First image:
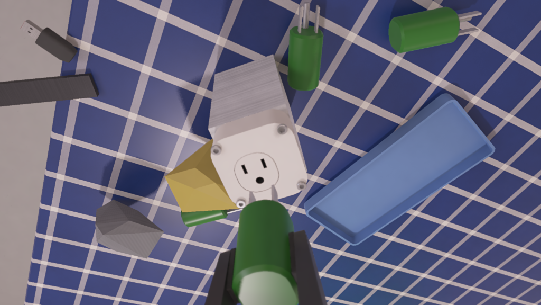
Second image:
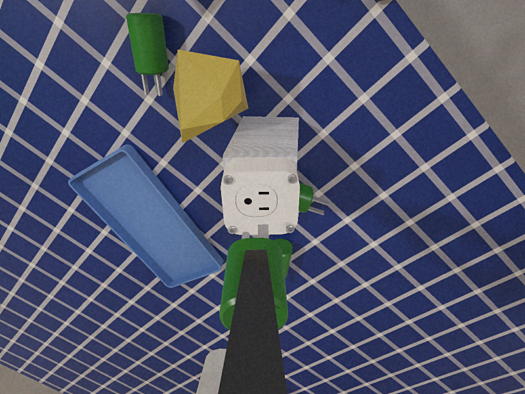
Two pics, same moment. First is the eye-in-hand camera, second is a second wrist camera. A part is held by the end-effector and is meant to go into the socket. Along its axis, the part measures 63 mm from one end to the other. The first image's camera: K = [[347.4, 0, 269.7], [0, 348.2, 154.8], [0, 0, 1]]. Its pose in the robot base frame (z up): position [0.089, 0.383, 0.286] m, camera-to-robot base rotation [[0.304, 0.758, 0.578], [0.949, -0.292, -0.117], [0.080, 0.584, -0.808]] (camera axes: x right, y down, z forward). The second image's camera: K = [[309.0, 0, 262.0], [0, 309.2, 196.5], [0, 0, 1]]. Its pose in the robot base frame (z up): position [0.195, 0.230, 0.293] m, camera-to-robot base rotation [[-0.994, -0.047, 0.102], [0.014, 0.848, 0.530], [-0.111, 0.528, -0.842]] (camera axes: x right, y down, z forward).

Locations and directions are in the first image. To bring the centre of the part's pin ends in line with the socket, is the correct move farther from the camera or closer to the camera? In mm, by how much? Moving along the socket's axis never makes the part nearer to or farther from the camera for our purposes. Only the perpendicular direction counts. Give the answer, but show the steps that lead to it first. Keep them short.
The first image: tip at x=266, y=199, socket at x=256, y=173
The second image: tip at x=255, y=233, socket at x=256, y=201
Let g be the gap along the axis, d the offset away from the first image's camera, and s the offset to the right in the first image
s ≈ 5.3 mm
In the first image it looks 14.6 mm out along the axis: 0.53 g + 0.85 d - 0.02 s = 14.6
In the second image it looks 20.2 mm out along the axis: 0.54 g - 0.21 d + 0.81 s = 20.2
Solving: g = 29.1 mm, d = -0.9 mm
So: farther, 0.9 mm
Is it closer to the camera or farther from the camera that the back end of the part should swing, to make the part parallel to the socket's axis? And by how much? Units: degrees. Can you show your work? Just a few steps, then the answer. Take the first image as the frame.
Tip at x=266, y=199
50 mm back along its center line: x=266, y=269
If it were straight, that would be at x=270, y=268
The difference has a component of 0.7 px farther from the camera
At about 1.65 px/mm, that's 0.7 / 1.65 = 0.4 mm
Its back end leans asin(0.4 / 50) = 0° that way
So: 0°
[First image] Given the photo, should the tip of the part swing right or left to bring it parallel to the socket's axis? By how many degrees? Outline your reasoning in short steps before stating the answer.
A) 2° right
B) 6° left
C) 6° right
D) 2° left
Tip at x=266, y=199
50 mm back along its center line: x=266, y=269
If it were straight, that would be at x=270, y=268
The difference has a component of 4.1 px left
At about 2.32 px/mm, that's 4.1 / 2.32 = 1.8 mm
Its back end leans asin(1.8 / 50) = 2° that way, so its tip points right
So: D
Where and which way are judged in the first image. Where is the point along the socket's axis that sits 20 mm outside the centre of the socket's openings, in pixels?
x=257, y=191
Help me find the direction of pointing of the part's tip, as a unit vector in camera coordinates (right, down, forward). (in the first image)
[-0.01, -0.50, 0.87]
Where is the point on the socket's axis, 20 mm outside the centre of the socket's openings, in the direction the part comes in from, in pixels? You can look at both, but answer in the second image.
x=256, y=218
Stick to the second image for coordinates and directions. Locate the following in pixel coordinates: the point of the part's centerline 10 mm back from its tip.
x=255, y=243
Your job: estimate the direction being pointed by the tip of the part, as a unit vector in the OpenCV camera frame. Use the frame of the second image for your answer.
[-0.01, -0.50, 0.87]
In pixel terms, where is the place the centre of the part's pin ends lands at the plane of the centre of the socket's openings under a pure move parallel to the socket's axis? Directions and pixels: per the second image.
x=255, y=207
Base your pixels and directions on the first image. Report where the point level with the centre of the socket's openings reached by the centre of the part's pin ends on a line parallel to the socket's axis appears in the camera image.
x=265, y=171
